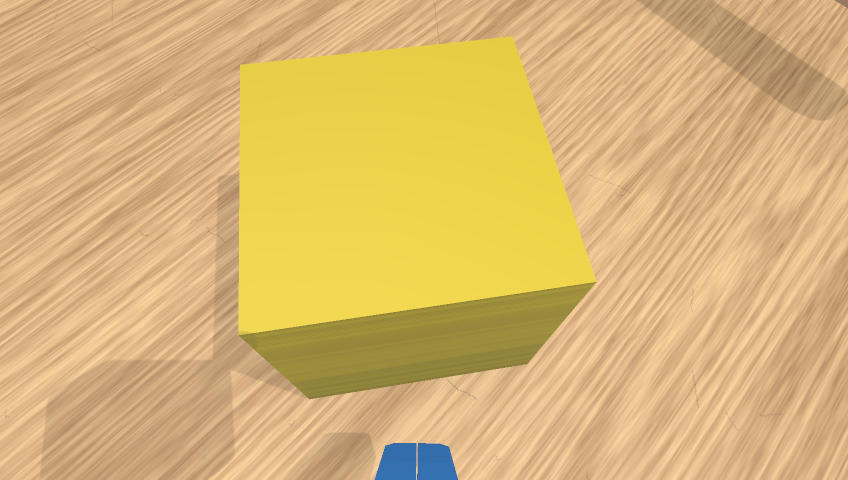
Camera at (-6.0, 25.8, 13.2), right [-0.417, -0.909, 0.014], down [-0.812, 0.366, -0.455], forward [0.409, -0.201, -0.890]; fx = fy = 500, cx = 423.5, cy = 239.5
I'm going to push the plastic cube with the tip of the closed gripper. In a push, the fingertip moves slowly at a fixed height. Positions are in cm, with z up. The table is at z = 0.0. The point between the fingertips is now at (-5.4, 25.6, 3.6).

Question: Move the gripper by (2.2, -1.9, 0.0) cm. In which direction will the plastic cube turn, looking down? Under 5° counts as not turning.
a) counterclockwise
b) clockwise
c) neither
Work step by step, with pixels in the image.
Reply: The push goes from (417, 455) to (457, 303).
In the image, it goes mostly up.
The center of mass is at (402, 233). Projected to the push's height, it's at (401, 217).
The push's line passes right of the center of mass.
Pushing up, right of the center of mass, turns it counterclockwise.
Answer: a
